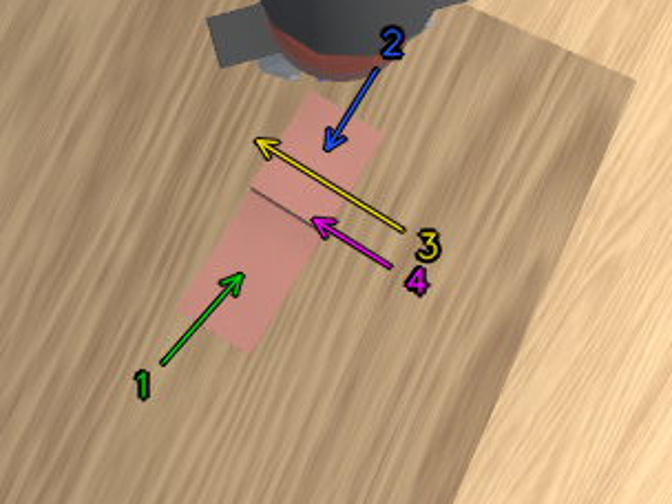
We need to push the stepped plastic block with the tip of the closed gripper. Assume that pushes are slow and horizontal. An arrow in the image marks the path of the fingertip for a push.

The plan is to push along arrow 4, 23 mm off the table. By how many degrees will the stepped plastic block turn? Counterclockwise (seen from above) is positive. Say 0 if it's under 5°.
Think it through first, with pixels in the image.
The push goes from (389, 266) to (314, 219).
In the image, it goes mostly left.
The center of mass is at (291, 205).
The push's line passes through the center of mass.
Pushing left, through the center of mass, slides it with almost no turn.
Answer: 0
